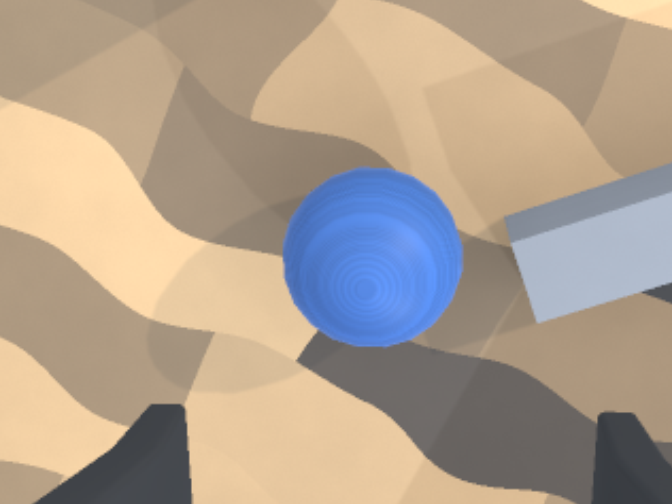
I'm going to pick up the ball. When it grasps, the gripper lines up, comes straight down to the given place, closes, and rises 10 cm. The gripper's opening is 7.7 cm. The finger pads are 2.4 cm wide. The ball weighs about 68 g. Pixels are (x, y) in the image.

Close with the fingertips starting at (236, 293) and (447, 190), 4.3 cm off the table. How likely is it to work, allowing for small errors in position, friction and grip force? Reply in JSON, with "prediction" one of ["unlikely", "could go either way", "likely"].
{"prediction": "could go either way"}
